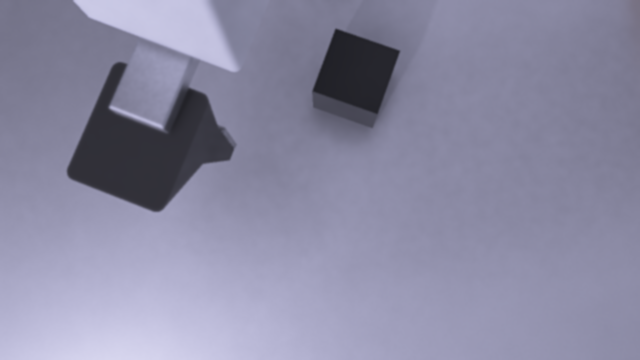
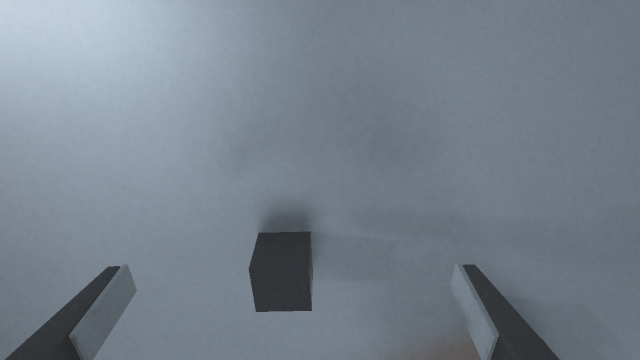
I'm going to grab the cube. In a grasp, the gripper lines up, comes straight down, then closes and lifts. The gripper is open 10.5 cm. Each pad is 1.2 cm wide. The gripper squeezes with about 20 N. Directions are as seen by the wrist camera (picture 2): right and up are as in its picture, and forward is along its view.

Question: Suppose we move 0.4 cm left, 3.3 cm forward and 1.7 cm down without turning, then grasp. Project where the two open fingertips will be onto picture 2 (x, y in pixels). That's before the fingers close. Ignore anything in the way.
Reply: (166, 295) and (412, 294)

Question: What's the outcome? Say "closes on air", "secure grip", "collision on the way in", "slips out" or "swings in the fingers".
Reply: closes on air

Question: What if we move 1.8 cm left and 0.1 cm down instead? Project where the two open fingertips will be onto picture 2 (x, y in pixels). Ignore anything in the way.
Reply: (80, 280) and (398, 279)

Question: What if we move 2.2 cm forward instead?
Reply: (163, 261) and (430, 260)
